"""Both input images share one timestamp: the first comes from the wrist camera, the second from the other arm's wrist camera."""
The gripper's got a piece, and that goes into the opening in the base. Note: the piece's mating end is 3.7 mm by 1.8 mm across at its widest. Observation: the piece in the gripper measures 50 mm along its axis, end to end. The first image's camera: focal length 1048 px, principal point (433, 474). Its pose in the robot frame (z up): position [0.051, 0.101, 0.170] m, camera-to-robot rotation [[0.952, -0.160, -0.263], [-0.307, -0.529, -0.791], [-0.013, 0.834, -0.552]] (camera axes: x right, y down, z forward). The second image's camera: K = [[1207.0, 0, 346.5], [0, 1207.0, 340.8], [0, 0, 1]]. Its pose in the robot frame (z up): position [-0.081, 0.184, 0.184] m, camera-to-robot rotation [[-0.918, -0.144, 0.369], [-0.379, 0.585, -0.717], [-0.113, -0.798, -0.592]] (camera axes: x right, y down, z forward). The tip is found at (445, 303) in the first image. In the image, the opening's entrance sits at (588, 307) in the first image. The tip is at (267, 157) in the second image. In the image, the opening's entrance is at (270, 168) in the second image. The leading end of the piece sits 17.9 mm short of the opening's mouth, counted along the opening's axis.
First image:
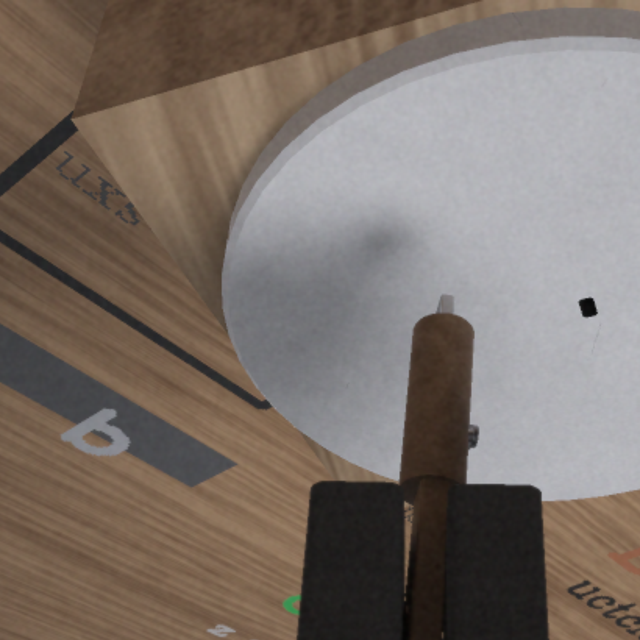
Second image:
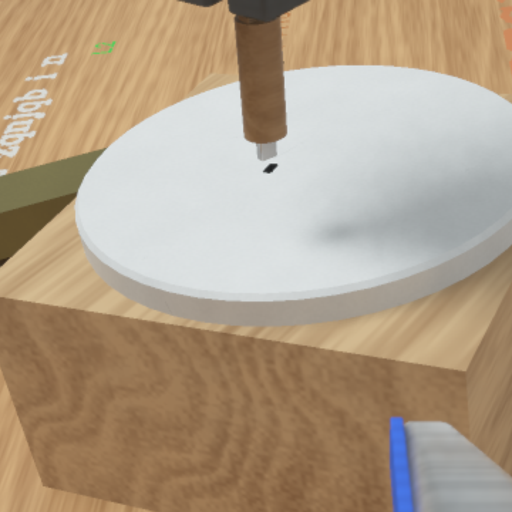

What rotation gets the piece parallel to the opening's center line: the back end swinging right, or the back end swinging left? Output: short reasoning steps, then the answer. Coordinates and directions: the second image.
Tip at (267, 157)
20 mm back along its center line: (260, 55)
If it were straight, that would be at (250, 57)
The difference has a component of 10.0 px right
At about 5.61 px/mm, that's 10.0 / 5.61 = 1.8 mm
Its back end leans asin(1.8 / 20) = 5° that way, so its tip points left
Answer: Left
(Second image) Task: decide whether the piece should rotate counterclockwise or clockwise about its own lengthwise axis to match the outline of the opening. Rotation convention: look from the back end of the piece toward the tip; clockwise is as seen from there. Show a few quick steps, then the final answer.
Across its tip, its midline runs from (259, 160) to (275, 154)
Matched to the opening, that would run from (262, 161) to (271, 152)
So it's rolled about 28° clockwise
Answer: Counterclockwise
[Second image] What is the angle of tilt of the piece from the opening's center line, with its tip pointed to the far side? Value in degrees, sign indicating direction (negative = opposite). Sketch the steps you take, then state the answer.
Tip at (267, 157)
20 mm back along its center line: (260, 55)
If it were straight, that would be at (250, 57)
The difference has a component of 0.5 px to the far side
At about 2.21 px/mm, that's 0.5 / 2.21 = 0.2 mm
Its back end leans asin(0.2 / 20) = 1° that way, so its tip points to the near side
Answer: -1
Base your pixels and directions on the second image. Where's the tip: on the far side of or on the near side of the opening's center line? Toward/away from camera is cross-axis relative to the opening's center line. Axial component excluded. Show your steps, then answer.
The second image: tip at (267, 157), opening at (270, 168)
The first image: tip at (445, 303), opening at (588, 307)
Let g be the gap along the axis, d the offset away from the second image's camera, and s the offset to the right in the second image
s ≈ -0.2 mm
In the second image it looks 2.1 mm out along the axis: 0.89 g + 0.46 d = 2.1
In the first image it looks -17.6 mm across the axis (right is positive): 0.61 d - 0.8 s = -17.6
Solving: g = 17.4 mm, d = -29.1 mm
Answer: Near side
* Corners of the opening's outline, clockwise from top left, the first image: (577, 299), (593, 296), (598, 315), (583, 318)
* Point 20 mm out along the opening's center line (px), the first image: (597, 413)
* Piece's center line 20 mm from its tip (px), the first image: (435, 438)
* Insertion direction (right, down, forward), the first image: [0.01, -0.83, 0.55]
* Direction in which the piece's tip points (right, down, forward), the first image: [0.06, -0.87, 0.49]
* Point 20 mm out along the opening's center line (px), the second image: (255, 82)
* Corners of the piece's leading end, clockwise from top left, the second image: (256, 158), (272, 152), (278, 155), (262, 161)
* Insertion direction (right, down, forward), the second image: [0.11, 0.80, 0.59]
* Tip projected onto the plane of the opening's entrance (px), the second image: (281, 237)
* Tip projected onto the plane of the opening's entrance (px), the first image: (446, 205)
